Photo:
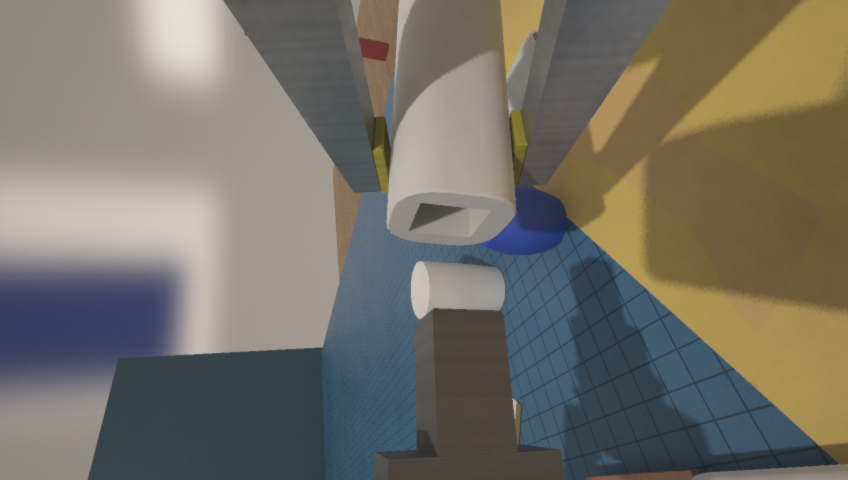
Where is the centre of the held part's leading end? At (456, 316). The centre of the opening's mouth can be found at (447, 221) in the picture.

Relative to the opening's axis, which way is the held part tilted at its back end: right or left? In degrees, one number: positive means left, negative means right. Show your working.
Leading end at (456, 316)
20 mm back along its center line: (463, 445)
If it were straight, that would be at (457, 444)
The difference has a component of 6.0 px right
At about 6.47 px/mm, that's 6.0 / 6.47 = 0.9 mm
Its back end leans asin(0.9 / 20) = 3° that way, so its leading end points left
=> -3
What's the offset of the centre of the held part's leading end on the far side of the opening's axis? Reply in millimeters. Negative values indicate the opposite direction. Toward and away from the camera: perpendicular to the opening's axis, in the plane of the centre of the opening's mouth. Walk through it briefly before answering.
Leading end at (456, 316), opening at (447, 221)
Gap along the axis ≈ 20.3 mm
Pushed straight in, it lands at (454, 211)
Its miss has a component of 9.7 px closer to the camera
Scale that way ≈ 2.17 px/mm
Offset = 9.7 / 2.17 = 4.5 mm
=> -4.5
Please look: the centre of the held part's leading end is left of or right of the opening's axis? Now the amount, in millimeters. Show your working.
Leading end at (456, 316), opening at (447, 221)
Gap along the axis ≈ 20.3 mm
Pushed straight in, it lands at (454, 211)
Its miss has a component of 7.6 px right
Scale that way ≈ 5.07 px/mm
Offset = 7.6 / 5.07 = 1.5 mm
=> 1.5 mm right
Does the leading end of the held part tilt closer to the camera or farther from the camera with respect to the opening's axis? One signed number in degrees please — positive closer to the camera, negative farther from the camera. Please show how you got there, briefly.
Leading end at (456, 316)
20 mm back along its center line: (463, 445)
If it were straight, that would be at (457, 444)
The difference has a component of 0.2 px closer to the camera
At about 0.65 px/mm, that's 0.2 / 0.65 = 0.3 mm
Its back end leans asin(0.3 / 20) = 1° that way, so its leading end points farther from the camera
=> -1
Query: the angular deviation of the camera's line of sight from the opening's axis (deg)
65
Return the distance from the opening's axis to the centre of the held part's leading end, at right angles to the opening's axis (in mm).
4.7
